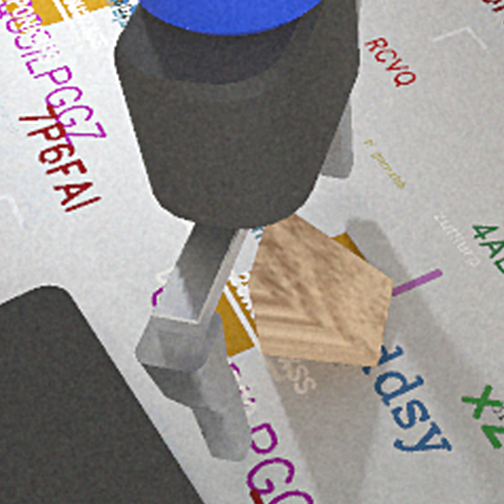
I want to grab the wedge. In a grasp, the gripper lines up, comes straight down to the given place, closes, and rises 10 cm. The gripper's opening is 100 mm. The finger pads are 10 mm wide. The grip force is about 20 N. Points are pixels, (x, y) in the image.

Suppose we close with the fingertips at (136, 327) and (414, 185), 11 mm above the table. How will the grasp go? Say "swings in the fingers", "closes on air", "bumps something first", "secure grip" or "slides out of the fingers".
slides out of the fingers
